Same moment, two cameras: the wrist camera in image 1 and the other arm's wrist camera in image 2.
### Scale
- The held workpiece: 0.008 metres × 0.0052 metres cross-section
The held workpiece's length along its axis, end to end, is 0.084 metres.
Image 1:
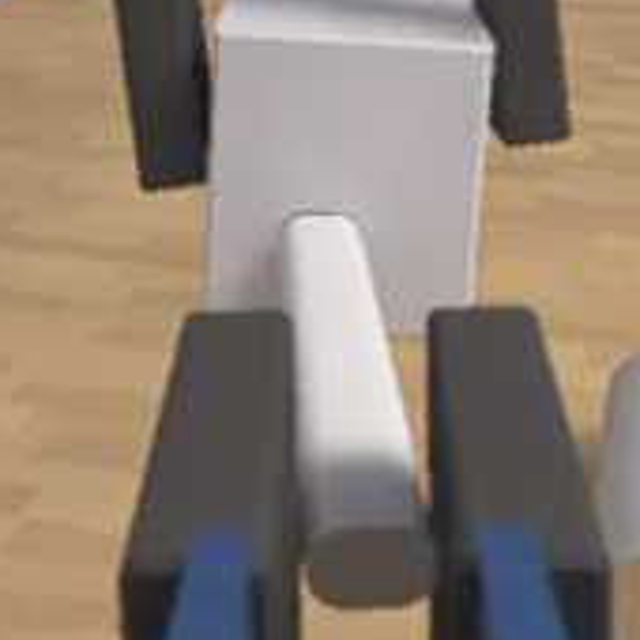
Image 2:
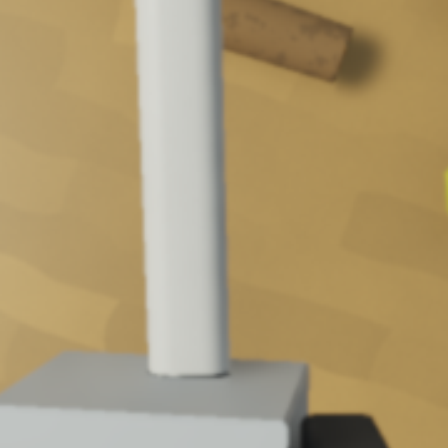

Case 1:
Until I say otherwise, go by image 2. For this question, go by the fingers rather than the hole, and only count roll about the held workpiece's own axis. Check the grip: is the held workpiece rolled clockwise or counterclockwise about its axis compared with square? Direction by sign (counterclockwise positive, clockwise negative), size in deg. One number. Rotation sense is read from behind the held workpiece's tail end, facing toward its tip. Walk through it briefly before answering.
Across its tip, its midline runs from (150, 370) to (229, 368)
Square in the fingers, that would run from (150, 370) to (229, 368)
So it's rolled about 0°
Answer: 0
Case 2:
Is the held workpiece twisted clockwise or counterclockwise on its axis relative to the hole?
counterclockwise
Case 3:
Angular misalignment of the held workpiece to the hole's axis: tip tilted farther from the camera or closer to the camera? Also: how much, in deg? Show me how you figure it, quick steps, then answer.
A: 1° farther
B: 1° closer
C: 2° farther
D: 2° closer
If it were straight, the held workpiece would be seen about 80° from end-on
It's seen about 78° from end-on
Its tail end leans 80 - 78 = 2° closer to the camera, so its tip points farther from the camera
Answer: C
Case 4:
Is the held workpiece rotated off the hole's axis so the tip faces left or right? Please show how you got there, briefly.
Tip at (189, 369)
30 mm back along its center line: (180, 59)
If it were straight, that would be at (196, 59)
The difference has a component of 16.5 px left
At about 10.55 px/mm, that's 16.5 / 10.55 = 1.6 mm
Its tail end leans asin(1.6 / 30) = 3° that way, so its tip points right
Answer: right
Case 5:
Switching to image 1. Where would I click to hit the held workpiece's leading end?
(319, 241)
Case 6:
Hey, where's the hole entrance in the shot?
(320, 239)
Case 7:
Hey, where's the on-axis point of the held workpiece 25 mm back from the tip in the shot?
(329, 306)
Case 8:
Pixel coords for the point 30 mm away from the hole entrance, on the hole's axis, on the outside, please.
(316, 330)
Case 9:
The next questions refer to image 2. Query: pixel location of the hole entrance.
(188, 372)
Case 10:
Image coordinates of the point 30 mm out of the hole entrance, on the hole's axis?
(195, 62)
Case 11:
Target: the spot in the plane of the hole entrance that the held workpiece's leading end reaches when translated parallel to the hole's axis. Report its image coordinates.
(189, 372)
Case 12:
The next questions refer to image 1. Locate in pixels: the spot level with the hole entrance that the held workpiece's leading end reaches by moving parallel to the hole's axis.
(319, 240)
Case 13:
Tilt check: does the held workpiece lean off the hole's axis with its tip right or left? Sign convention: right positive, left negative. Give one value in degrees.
-3
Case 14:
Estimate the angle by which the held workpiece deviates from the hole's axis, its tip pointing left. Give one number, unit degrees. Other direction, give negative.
3
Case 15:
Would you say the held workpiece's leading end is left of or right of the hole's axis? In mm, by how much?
0.1 mm left
